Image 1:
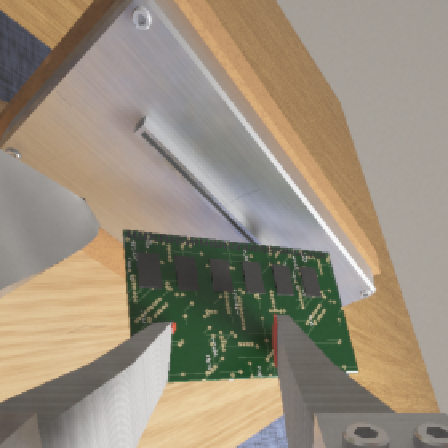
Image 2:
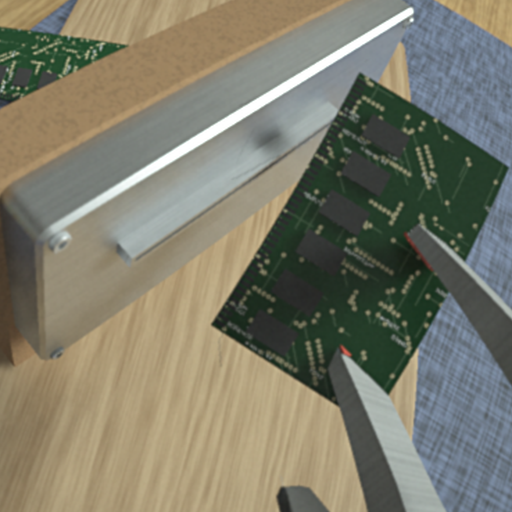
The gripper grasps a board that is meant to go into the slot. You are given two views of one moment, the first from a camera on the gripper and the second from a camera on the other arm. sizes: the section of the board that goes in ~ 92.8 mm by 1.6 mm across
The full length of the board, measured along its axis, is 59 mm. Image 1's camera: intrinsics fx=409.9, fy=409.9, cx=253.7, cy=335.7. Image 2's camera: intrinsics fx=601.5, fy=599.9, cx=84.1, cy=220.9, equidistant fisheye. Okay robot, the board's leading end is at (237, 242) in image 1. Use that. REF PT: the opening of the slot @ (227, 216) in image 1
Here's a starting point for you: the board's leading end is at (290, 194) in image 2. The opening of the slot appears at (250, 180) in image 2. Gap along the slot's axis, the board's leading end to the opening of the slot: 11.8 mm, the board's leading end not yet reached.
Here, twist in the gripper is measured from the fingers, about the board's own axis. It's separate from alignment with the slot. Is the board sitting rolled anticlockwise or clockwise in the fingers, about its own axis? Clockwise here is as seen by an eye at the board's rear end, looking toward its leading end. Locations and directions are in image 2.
Clockwise

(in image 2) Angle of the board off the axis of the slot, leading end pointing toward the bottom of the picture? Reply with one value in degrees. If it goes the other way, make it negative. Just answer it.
13

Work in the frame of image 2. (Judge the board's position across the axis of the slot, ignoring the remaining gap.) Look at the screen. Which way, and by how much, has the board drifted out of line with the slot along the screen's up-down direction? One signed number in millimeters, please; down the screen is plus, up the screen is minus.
-5 mm

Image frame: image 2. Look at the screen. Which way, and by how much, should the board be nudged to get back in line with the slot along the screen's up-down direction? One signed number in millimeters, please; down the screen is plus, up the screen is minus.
+5 mm

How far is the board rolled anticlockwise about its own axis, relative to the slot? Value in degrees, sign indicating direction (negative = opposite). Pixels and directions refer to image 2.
30

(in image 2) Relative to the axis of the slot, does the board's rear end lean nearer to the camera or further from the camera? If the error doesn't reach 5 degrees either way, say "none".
Further

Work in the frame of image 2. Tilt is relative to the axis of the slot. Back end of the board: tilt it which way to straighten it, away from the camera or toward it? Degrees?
Toward the camera, 11°
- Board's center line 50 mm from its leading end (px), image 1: (257, 355)
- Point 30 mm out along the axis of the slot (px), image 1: (224, 269)
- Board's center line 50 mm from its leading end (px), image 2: (425, 280)
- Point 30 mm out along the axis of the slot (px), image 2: (320, 248)
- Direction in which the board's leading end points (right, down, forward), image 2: [-0.81, -0.52, 0.27]
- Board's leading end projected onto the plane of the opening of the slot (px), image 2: (263, 168)
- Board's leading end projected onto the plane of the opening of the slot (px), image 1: (238, 223)

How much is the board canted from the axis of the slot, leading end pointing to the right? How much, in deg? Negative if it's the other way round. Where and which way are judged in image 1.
-10
